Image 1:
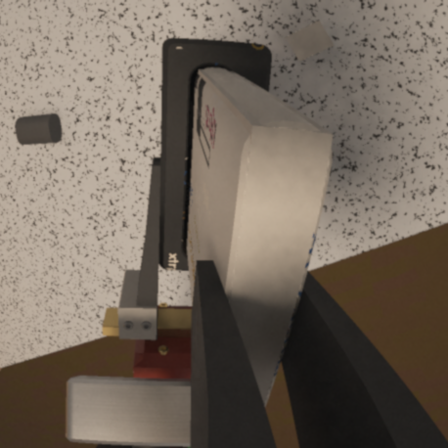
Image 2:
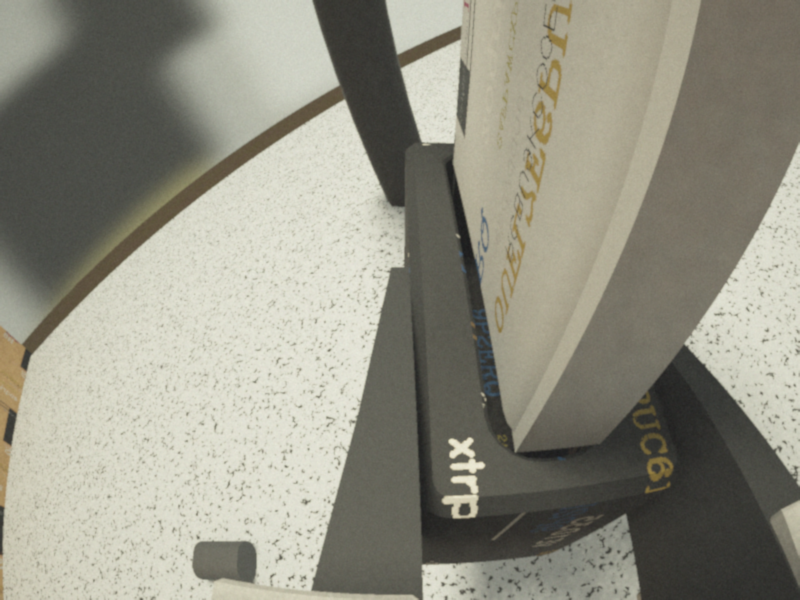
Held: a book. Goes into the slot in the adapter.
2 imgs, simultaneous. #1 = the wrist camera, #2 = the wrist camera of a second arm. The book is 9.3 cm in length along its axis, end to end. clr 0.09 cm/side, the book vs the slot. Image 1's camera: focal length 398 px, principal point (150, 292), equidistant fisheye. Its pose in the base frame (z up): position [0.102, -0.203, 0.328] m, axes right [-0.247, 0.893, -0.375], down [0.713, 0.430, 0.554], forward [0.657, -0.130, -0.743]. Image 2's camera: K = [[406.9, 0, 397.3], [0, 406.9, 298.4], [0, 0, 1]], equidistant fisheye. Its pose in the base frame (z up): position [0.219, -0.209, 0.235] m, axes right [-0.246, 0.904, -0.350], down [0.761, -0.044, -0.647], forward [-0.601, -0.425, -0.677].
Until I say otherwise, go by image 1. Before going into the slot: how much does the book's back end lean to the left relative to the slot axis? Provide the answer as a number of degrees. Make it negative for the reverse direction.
0
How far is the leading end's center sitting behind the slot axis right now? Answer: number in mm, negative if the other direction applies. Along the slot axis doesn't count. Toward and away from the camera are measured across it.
0.3
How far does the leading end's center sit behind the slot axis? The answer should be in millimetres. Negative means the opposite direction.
0.3
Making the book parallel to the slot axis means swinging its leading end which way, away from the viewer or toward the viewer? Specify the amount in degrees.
0°
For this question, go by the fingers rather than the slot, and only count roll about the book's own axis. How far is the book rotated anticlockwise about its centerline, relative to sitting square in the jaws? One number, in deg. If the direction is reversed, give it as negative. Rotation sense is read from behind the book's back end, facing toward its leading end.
0
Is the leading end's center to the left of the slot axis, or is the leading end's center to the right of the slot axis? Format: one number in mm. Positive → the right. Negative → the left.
0.7
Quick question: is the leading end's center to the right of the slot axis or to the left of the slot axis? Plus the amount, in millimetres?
right, 0.7 mm
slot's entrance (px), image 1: (207, 170)
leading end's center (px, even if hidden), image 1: (209, 171)
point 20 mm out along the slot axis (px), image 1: (213, 189)
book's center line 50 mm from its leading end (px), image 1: (227, 231)
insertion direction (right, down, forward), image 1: [0.03, -0.60, 0.80]
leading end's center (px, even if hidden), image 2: (507, 248)
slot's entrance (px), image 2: (503, 249)
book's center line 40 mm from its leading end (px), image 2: (545, 37)
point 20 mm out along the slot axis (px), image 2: (522, 156)
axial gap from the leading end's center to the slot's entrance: 0.3 mm
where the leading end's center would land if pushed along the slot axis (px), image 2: (507, 249)
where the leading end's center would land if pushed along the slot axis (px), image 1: (209, 171)
